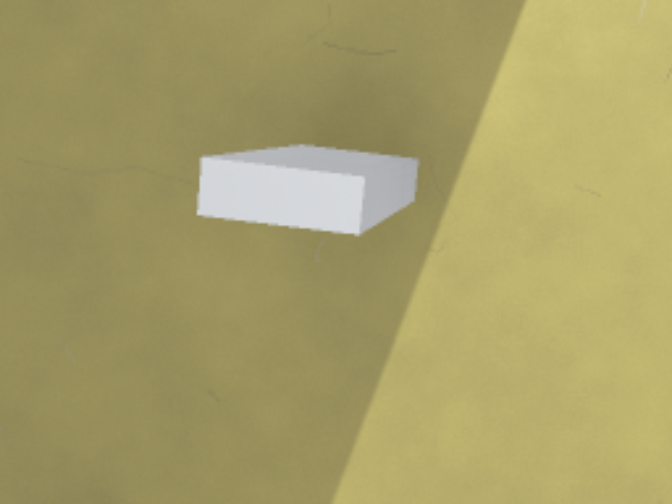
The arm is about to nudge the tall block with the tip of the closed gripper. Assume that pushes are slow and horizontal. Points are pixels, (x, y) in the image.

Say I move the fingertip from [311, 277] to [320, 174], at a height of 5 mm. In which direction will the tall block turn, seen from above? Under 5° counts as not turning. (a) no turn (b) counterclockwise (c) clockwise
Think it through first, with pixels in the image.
In the image, it goes mostly up.
The center of mass is at [325, 182]. Projected to the push's height, it's at [354, 173].
The push's line passes left of the center of mass.
Pushing up, left of the center of mass, turns it clockwise.
Answer: c
